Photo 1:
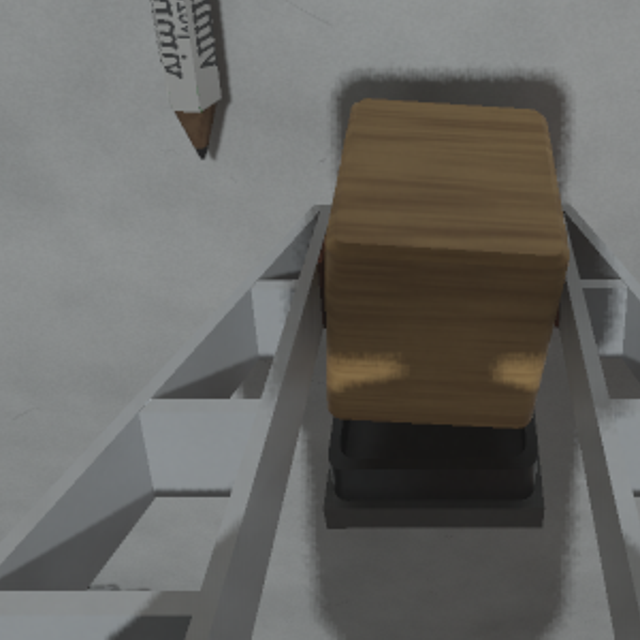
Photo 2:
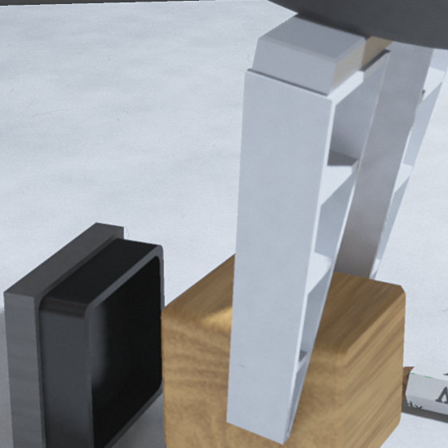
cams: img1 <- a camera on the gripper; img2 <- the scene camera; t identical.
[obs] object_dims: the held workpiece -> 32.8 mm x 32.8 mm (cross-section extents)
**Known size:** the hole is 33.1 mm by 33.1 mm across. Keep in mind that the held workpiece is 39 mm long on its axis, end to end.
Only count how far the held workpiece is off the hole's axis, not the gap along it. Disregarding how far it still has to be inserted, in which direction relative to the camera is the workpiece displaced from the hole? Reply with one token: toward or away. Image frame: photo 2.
toward
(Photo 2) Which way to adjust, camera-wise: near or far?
Far.
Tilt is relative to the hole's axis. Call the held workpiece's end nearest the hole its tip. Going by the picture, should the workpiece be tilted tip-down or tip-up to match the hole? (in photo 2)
tip-down
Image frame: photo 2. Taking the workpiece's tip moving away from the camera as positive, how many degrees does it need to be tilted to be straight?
-5°
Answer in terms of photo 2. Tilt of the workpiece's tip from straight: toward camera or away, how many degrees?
Away, 5°
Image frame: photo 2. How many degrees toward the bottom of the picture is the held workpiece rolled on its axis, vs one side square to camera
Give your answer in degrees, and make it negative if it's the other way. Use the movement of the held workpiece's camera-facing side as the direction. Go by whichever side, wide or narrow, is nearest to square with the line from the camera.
+31
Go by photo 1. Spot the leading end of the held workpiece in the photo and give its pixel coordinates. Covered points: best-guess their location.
[432, 333]
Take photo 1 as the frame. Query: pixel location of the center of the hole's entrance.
[434, 368]
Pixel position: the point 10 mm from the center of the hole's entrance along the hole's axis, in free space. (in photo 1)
[433, 335]
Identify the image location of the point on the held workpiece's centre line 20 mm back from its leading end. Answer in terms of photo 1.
[440, 256]
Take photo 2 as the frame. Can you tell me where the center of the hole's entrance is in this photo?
[128, 351]
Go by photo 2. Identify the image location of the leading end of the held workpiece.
[200, 347]
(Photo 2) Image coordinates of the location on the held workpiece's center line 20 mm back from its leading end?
[286, 368]
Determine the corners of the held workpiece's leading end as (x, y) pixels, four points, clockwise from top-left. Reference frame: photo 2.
[161, 309], [234, 253], [234, 380], [164, 445]
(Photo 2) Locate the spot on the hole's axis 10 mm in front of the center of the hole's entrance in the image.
[170, 360]
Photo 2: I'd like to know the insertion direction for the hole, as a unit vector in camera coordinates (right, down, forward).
[-0.94, -0.13, 0.33]
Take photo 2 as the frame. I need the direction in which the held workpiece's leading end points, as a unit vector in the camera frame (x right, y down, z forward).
[-0.90, -0.15, 0.41]
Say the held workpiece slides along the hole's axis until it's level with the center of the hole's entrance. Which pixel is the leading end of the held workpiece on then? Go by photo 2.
[127, 333]
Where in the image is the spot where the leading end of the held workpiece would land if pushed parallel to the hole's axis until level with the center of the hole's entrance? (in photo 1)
[434, 390]
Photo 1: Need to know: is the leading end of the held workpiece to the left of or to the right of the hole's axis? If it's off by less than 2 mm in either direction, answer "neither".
neither
